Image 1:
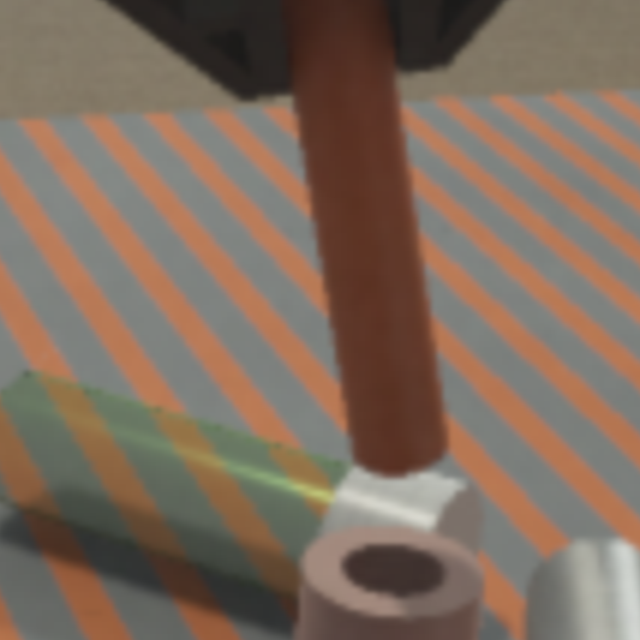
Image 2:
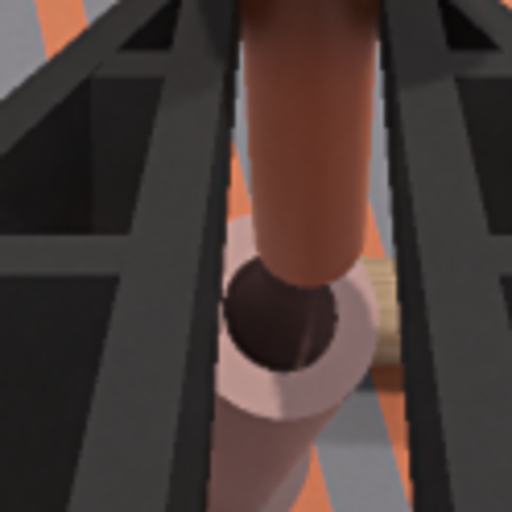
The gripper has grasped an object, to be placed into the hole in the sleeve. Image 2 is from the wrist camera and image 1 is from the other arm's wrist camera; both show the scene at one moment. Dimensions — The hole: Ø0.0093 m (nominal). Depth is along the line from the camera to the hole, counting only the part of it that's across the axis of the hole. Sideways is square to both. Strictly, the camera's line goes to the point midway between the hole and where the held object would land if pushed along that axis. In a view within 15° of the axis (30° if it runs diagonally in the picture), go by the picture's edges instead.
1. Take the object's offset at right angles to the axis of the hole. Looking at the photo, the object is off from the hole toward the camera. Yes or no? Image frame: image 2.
No
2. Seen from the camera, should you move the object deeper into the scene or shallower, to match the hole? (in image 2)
Shallower
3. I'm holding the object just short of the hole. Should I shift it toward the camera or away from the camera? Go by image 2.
I should shift it toward the camera.
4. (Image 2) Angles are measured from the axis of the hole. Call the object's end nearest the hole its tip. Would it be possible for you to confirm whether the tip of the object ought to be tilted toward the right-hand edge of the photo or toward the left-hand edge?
It ought to be tilted toward the left-hand edge.
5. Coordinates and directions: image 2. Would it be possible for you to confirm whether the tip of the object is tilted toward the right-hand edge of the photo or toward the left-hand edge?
It is tilted toward the right-hand edge.
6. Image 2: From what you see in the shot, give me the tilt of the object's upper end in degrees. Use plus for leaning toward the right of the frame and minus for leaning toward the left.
-11°
